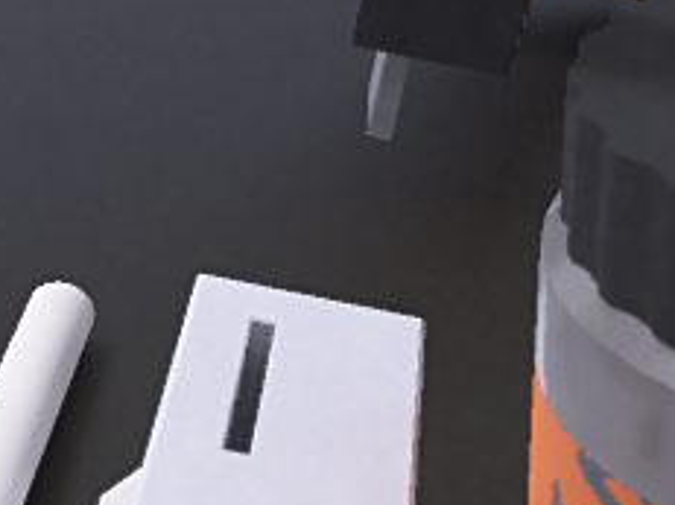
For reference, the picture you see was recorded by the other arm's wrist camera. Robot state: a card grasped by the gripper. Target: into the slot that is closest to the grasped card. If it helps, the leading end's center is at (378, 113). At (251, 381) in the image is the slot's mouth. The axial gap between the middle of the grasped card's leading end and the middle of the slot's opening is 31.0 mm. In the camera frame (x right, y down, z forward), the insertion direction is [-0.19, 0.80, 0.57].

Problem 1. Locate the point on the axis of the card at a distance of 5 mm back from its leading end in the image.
(391, 60)

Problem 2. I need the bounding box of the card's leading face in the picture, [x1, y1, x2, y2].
[366, 89, 390, 141]

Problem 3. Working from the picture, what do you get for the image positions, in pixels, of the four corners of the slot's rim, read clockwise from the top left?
(252, 318), (276, 322), (250, 453), (223, 448)

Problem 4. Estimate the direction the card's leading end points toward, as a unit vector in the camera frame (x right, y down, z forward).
[-0.22, 0.91, 0.35]

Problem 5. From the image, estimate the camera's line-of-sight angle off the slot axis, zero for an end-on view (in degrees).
56°

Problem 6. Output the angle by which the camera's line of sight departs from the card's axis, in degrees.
80°

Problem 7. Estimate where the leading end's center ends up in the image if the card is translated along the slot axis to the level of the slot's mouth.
(317, 385)

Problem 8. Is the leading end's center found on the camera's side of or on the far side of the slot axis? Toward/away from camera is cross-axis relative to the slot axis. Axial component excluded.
Far side

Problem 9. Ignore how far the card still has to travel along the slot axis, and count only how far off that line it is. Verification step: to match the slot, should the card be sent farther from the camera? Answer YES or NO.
NO

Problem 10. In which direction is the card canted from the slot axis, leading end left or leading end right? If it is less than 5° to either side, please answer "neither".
neither

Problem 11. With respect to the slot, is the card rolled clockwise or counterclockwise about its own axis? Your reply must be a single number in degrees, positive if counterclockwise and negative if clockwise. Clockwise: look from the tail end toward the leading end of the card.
0

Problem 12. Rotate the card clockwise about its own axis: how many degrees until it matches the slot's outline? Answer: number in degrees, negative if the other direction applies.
0

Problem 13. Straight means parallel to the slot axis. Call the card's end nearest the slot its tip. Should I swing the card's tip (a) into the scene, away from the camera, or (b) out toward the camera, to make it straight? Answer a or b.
a
